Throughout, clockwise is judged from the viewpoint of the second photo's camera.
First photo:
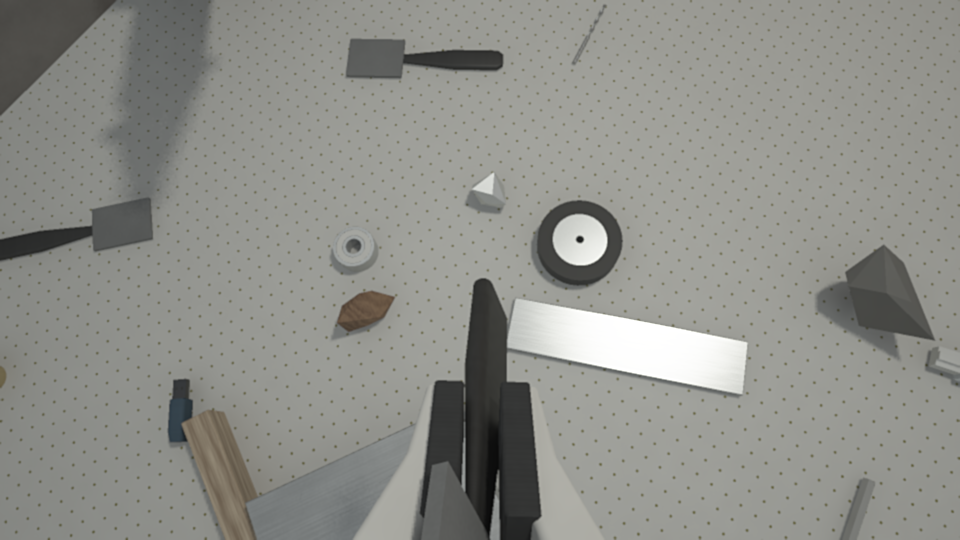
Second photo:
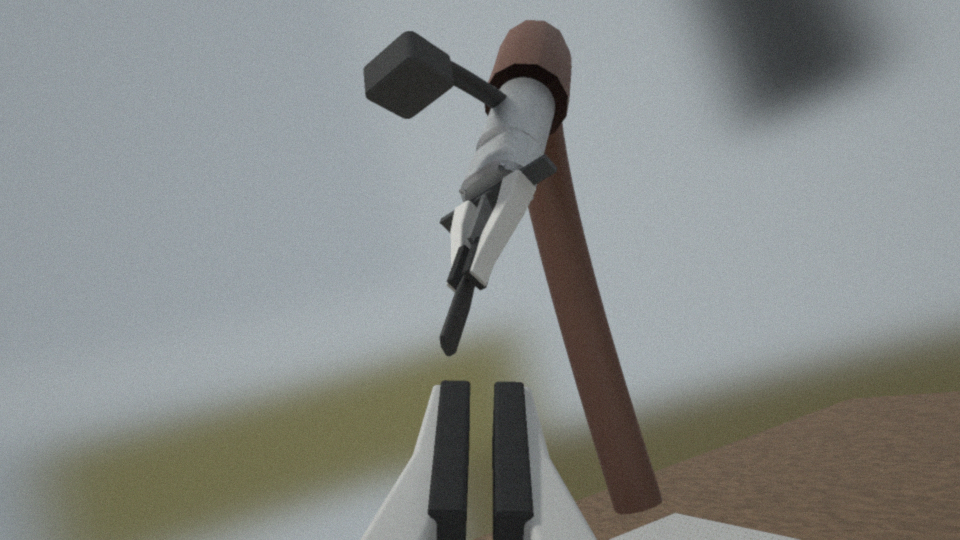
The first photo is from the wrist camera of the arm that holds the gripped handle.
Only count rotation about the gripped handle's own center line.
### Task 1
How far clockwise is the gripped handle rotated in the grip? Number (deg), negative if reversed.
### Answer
22
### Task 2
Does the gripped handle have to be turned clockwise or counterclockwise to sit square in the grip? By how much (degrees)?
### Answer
counterclockwise, 22°
